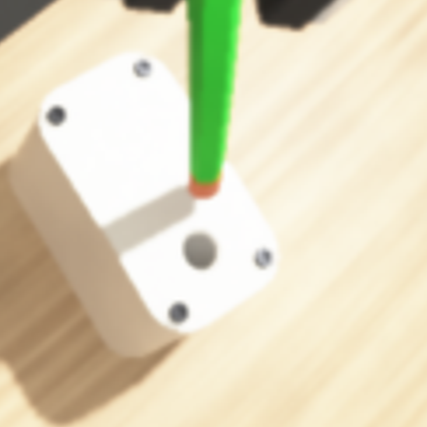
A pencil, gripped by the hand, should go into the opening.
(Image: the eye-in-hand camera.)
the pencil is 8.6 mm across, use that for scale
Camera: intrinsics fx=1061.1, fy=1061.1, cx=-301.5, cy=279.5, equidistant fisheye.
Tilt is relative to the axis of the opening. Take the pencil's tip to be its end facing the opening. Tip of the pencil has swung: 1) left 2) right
2
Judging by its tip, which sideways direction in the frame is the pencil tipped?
Right
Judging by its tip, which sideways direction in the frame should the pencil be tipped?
Left
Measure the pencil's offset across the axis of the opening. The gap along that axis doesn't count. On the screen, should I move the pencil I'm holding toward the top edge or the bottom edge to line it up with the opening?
bottom
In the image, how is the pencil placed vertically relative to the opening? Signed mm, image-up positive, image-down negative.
+14.4 mm
